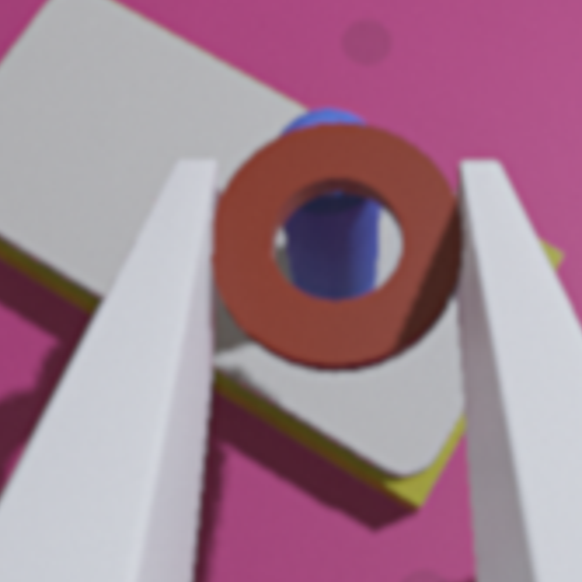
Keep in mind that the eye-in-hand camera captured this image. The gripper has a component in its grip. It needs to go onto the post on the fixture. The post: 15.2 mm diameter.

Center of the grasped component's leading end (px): (338, 251)
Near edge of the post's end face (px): (328, 195)
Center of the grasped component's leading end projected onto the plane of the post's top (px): (339, 263)
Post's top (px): (326, 155)
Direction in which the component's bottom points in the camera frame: [0.03, 0.39, 0.92]
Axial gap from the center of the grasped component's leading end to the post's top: 6 mm
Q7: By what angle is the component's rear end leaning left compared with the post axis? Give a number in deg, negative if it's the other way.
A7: 2
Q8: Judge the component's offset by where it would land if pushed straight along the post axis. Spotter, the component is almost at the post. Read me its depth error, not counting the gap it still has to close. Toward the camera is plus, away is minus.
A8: +15 mm
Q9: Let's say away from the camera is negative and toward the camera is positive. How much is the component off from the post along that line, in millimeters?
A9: +15 mm
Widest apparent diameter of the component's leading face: 249 px
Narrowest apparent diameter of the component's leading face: 235 px
